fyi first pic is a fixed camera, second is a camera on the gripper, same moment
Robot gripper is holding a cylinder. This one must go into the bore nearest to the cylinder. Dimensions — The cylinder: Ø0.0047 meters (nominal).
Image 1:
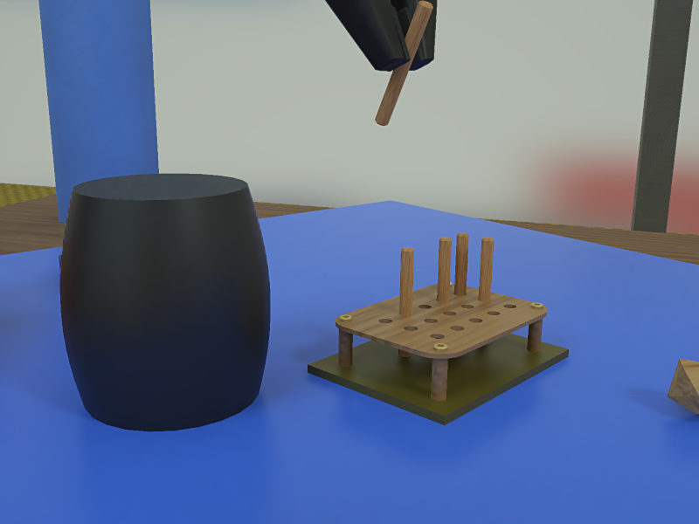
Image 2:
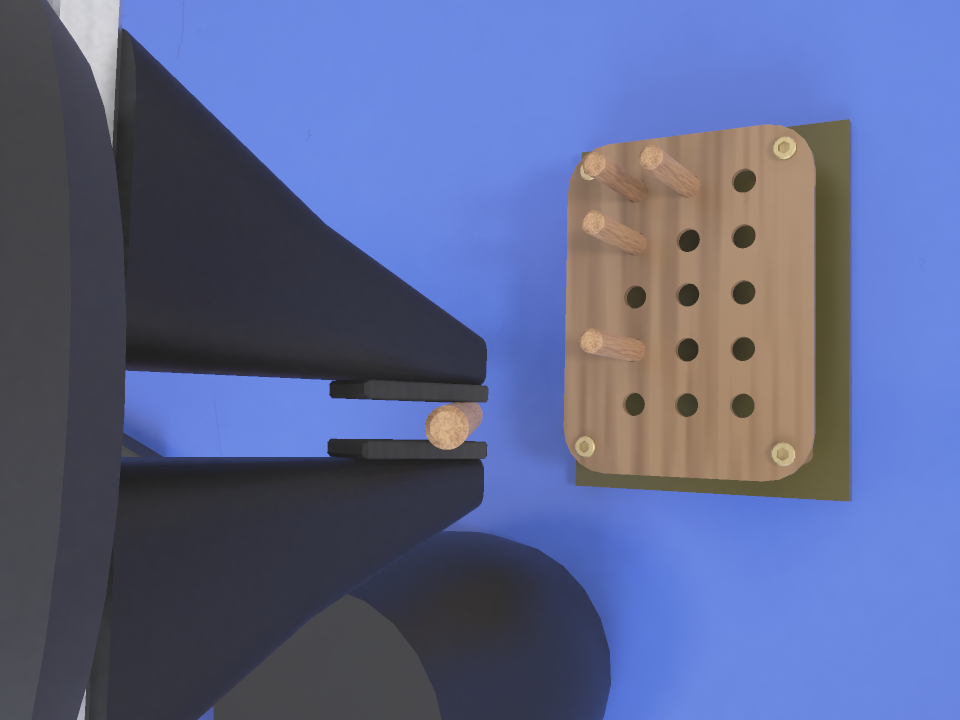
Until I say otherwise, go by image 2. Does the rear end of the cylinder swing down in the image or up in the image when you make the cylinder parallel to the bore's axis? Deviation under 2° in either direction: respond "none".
none
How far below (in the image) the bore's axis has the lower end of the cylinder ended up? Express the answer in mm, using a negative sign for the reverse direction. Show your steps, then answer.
Tip at (467, 415), bore at (633, 404)
Gap along the axis ≈ 68.9 mm
Pushed straight in, it lands at (629, 420)
Its miss has a component of 16.7 px down in the image
Scale that way ≈ 4.76 px/mm
Offset = 16.7 / 4.76 = 3.5 mm
=> 3.5
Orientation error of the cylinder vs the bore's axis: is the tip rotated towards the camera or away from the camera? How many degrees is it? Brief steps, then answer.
If it were straight, the cylinder would be seen about 30° from end-on
It's seen about 4° from end-on
Its rear end leans 30 - 4 = 26° towards the camera, so its tip points away from the camera
=> Away, 26°
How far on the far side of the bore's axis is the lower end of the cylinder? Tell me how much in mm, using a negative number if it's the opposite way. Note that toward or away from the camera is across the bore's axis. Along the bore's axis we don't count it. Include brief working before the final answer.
Image 2: tip at (467, 415), bore at (633, 404)
Image 1: tip at (380, 123), bore at (385, 320)
Let g be the gap along the axis, d the offset away from image 2's camera, and s the offset downward in image 2
s ≈ 3.5 mm
In image 2 it looks 24.1 mm out along the axis: 0.34 g + 0.94 d - 0.02 s = 24.1
In image 1 it looks 64.5 mm out along the axis: 0.95 g + 0.22 d - 0.24 s = 64.5
Solving: g = 68.6 mm, d = 0.9 mm
=> 0.9
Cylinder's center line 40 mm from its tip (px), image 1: (425, 5)
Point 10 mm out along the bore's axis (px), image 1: (386, 293)
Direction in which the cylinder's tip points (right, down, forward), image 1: [-0.31, 0.77, 0.56]
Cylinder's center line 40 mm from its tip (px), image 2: (447, 427)
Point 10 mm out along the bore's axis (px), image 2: (616, 402)
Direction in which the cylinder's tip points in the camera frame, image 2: [0.04, 0.02, 1.00]
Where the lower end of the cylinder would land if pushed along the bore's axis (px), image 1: (377, 322)
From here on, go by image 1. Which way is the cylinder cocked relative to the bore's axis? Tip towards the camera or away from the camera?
Away
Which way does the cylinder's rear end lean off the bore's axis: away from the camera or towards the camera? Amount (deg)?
Towards, 20°
